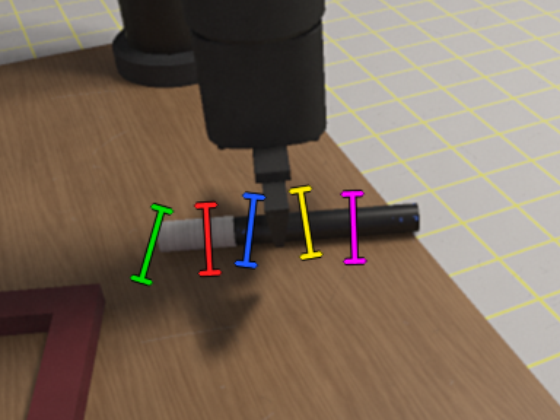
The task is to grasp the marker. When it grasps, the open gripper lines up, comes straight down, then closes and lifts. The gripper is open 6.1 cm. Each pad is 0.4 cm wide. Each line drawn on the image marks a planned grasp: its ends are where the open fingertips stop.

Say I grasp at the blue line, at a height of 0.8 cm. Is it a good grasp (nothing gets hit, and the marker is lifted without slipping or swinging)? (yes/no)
yes
